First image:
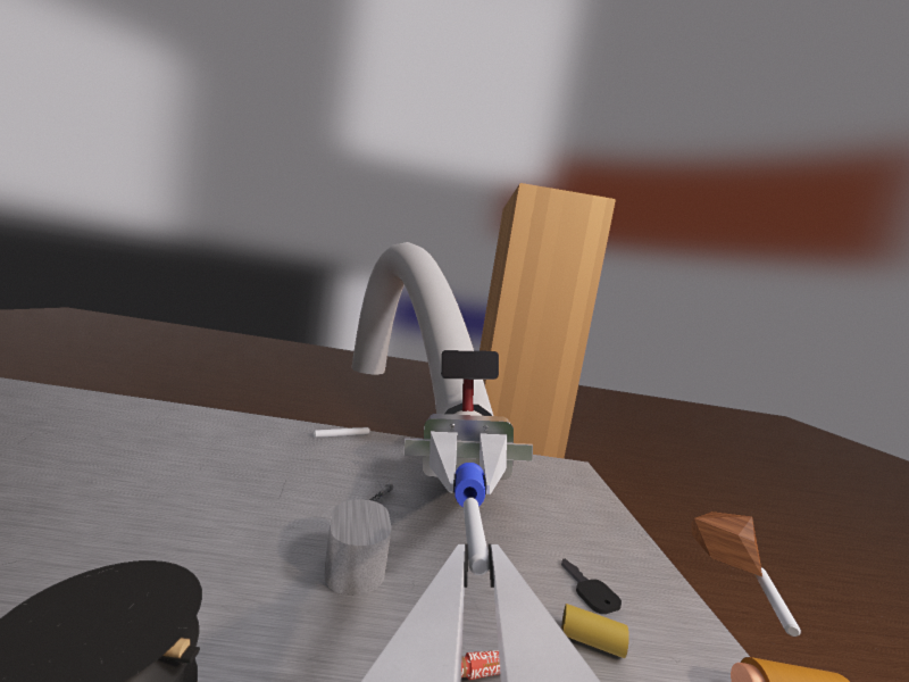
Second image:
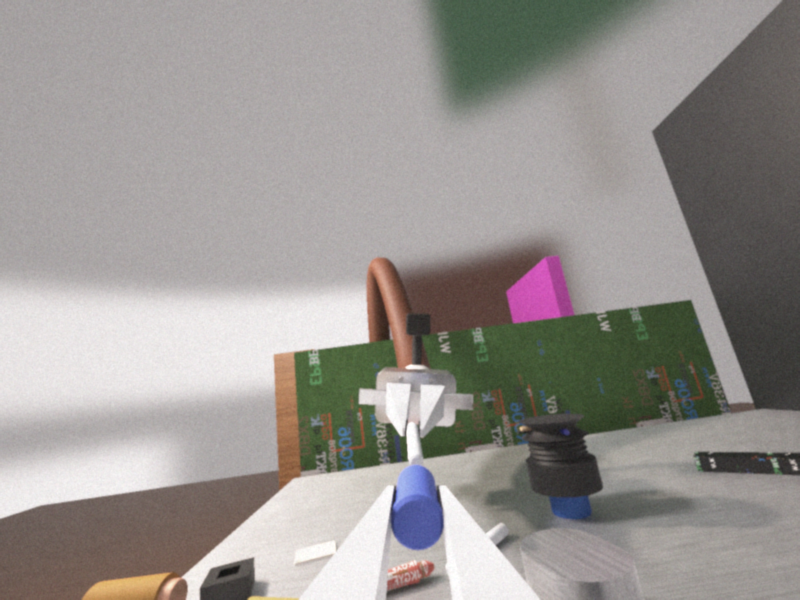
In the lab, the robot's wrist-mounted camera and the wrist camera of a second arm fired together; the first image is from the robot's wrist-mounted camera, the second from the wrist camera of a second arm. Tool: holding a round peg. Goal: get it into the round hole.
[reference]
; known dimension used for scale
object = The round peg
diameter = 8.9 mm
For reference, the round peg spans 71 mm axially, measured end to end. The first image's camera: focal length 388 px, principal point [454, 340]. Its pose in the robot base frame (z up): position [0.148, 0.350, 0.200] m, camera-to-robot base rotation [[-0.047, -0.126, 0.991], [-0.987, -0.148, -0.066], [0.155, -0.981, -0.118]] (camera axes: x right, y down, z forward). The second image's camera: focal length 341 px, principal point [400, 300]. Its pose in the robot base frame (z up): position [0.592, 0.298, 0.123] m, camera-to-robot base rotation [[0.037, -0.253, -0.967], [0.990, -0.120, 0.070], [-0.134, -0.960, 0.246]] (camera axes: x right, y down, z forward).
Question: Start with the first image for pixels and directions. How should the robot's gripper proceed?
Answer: Tilt the round peg's back end 2° left, pivoting on its leading end. Shift the round peg 1.7 mm farther from the camera. Then guide it straight in.
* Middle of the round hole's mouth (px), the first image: [470, 493]
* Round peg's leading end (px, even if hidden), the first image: [470, 504]
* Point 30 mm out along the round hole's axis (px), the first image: [470, 511]
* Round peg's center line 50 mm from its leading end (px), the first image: [476, 543]
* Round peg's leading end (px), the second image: [416, 462]
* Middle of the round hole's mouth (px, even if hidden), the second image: [416, 484]
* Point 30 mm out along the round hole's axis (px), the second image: [415, 461]
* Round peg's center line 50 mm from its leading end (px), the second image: [413, 435]
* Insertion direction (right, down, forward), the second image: [-0.04, -0.07, -1.00]
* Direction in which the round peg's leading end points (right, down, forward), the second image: [0.00, -0.07, -1.00]
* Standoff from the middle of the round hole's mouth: 24.6 mm
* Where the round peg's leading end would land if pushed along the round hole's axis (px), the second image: [416, 480]
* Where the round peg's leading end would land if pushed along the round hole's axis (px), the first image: [469, 491]

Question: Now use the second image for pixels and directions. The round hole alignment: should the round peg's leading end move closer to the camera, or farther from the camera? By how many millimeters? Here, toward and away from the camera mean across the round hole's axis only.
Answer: Farther, 1.7 mm

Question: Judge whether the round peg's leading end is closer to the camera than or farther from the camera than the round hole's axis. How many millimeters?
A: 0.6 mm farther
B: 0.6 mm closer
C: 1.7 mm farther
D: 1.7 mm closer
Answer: D
